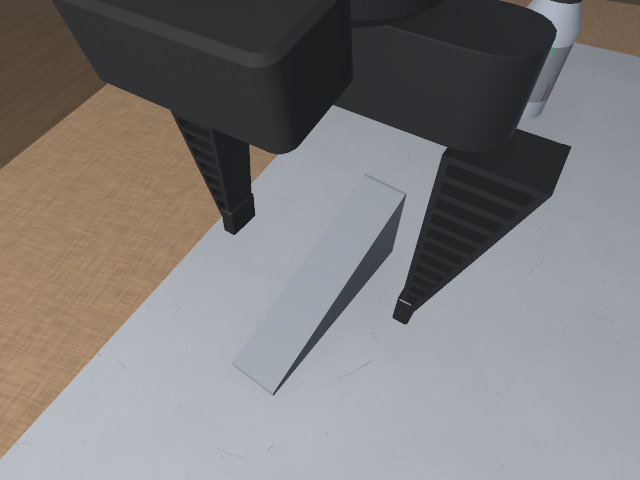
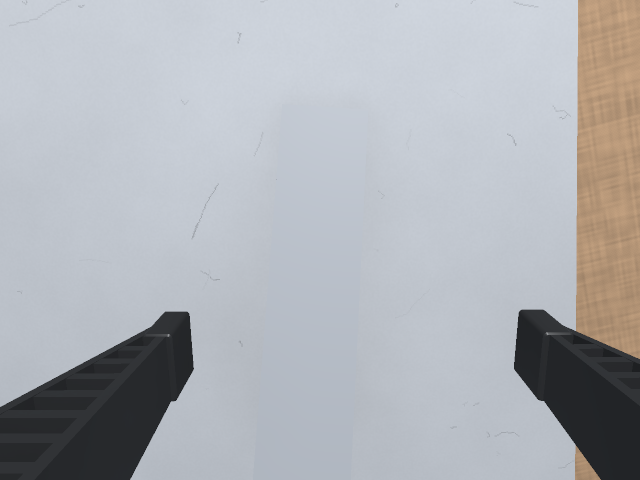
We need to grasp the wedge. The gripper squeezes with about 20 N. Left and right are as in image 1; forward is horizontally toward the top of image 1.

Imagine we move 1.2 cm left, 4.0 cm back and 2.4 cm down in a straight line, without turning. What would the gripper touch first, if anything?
The table
